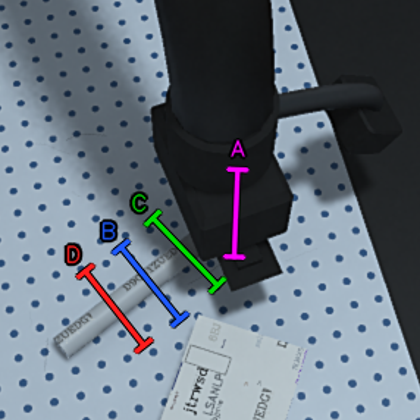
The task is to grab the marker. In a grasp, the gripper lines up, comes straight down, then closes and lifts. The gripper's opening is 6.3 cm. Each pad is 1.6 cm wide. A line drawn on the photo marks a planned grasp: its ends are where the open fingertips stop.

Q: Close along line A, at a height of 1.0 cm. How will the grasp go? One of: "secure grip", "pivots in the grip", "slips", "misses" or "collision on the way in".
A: slips
